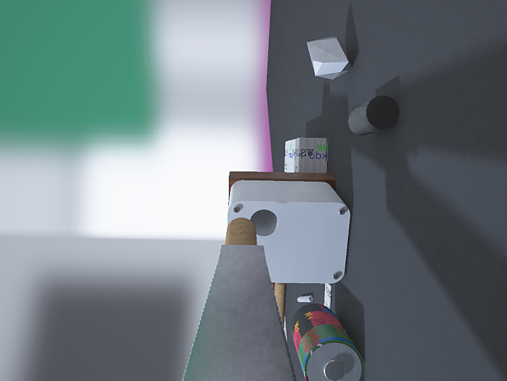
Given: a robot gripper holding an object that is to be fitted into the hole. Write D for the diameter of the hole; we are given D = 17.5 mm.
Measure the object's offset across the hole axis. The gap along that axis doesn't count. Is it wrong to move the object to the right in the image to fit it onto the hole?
No
